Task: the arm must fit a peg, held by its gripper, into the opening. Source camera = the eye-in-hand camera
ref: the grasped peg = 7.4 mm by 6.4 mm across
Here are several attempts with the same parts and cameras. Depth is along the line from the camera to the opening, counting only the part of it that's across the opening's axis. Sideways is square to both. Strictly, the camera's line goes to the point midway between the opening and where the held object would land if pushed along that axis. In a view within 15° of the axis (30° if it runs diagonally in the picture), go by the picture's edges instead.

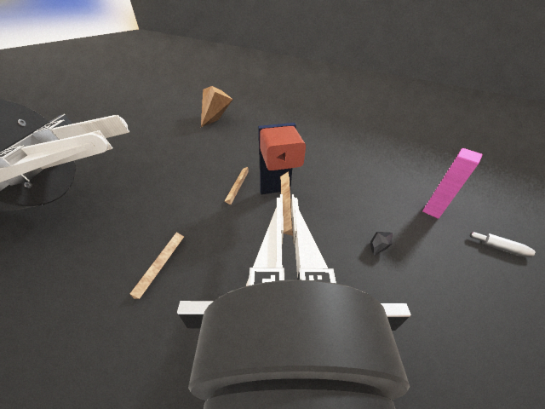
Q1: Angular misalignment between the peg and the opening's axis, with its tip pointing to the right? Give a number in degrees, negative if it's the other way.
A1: 12
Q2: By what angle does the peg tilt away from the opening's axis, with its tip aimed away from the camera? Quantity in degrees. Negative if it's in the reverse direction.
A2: 5
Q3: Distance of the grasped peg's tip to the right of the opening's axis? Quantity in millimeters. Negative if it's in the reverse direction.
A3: -3.7
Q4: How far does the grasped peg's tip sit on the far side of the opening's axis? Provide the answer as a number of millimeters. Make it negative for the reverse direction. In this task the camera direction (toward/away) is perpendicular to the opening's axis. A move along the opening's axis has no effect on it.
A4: 8.4
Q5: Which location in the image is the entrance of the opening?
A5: (282, 157)
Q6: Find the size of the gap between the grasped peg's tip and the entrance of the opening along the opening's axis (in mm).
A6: 12.9

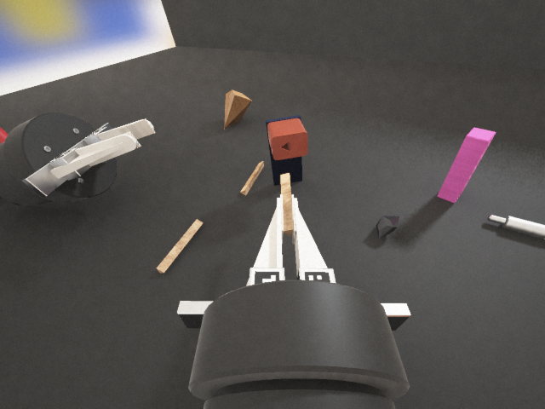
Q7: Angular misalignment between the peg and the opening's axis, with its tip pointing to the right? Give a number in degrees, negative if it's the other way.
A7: 8
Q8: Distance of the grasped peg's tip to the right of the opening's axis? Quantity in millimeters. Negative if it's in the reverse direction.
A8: -8.3
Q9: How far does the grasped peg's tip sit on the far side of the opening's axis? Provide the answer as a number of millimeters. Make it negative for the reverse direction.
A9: 5.6
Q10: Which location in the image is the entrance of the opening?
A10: (286, 146)
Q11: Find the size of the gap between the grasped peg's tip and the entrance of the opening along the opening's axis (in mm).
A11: 31.2

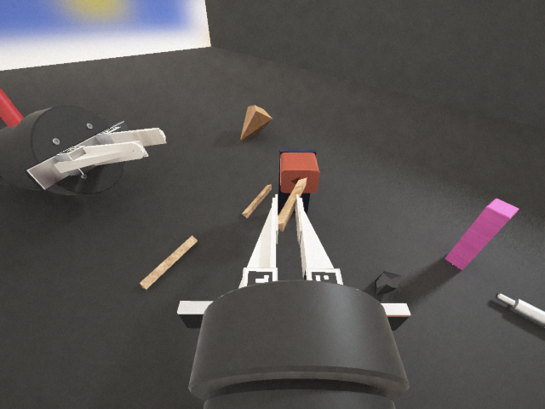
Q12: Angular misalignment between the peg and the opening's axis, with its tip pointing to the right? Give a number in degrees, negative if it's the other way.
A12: 19
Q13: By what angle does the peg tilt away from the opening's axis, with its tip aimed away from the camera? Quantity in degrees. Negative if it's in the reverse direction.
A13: 9
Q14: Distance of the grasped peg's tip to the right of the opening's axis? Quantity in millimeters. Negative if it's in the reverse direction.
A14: 6.2
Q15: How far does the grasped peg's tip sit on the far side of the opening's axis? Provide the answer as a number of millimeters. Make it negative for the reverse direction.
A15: -4.6
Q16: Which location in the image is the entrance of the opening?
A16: (296, 181)
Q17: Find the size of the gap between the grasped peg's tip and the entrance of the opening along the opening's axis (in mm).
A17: 7.0

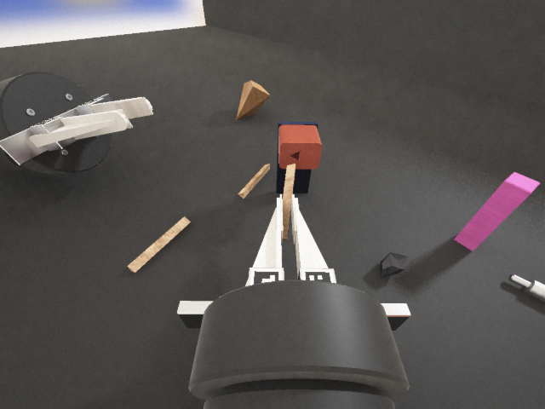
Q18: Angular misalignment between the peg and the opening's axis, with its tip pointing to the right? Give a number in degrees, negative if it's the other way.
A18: 11
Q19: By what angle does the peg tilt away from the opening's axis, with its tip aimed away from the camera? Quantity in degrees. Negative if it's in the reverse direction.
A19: -20
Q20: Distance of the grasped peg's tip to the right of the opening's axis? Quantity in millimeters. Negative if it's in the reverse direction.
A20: -3.5
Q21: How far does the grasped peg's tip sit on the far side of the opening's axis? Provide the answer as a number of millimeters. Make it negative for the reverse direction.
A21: 3.7
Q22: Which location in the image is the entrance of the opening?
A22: (296, 156)
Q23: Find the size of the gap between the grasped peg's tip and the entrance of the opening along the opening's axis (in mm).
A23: 6.9

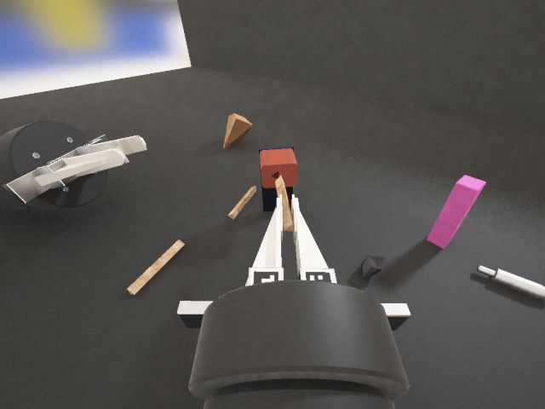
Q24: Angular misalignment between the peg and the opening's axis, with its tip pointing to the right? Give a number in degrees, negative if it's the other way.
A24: -1
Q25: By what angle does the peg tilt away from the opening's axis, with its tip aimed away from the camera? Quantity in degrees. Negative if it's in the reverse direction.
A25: 1
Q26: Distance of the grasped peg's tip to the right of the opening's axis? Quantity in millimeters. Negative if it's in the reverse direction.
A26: 2.7
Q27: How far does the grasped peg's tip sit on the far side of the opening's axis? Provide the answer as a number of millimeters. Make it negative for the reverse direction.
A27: -4.8
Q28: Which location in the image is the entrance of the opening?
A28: (276, 176)
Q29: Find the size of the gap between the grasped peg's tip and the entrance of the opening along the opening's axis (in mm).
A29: 14.2
